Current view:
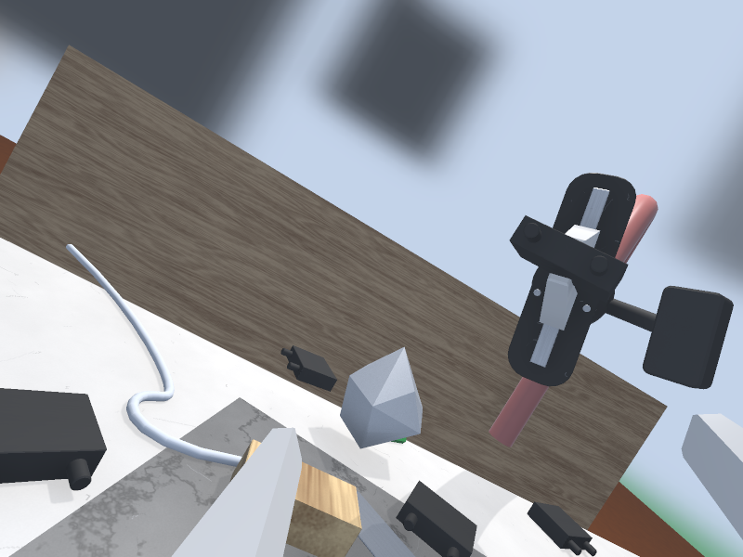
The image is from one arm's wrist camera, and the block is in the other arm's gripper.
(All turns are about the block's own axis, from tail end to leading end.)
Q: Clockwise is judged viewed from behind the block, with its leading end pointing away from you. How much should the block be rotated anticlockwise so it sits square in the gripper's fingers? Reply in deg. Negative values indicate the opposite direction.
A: -12
